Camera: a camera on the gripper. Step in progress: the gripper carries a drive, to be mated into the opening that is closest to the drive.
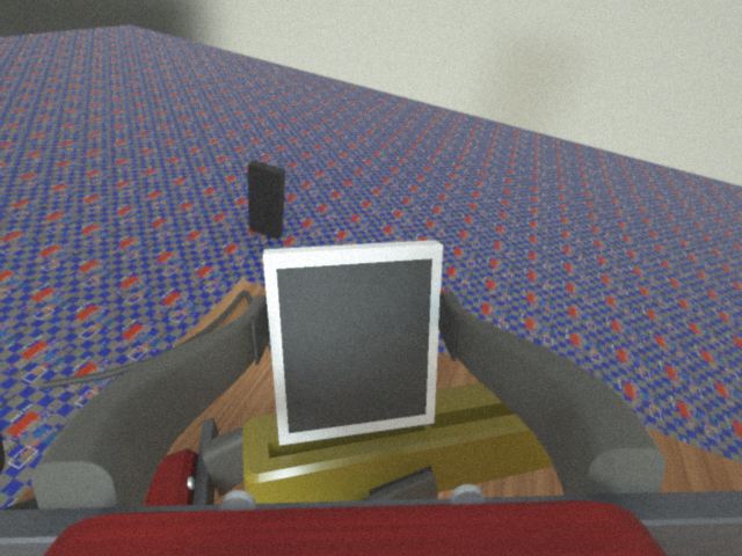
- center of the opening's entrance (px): [349, 436]
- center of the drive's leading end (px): [357, 428]
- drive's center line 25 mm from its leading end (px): [357, 374]
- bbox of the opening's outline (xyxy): [267, 417, 426, 458]
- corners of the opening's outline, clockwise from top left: [267, 442], [418, 417], [426, 430], [269, 458]
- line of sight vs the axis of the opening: 50°
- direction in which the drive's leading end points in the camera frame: [0.01, 0.95, 0.30]
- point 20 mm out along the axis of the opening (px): [350, 394]
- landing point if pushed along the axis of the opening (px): [357, 433]
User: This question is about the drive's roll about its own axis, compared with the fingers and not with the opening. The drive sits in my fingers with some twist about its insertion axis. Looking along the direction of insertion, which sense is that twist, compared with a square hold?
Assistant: Counterclockwise
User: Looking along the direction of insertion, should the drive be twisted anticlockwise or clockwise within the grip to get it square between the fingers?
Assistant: clockwise
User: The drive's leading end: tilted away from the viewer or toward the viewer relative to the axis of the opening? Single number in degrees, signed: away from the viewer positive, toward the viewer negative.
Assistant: -1
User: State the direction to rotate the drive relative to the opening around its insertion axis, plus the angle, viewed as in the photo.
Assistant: counterclockwise, 5°
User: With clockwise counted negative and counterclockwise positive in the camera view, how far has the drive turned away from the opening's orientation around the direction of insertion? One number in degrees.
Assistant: -5°
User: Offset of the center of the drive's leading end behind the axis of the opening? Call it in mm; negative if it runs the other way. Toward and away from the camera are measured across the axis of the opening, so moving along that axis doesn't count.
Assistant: 1.8
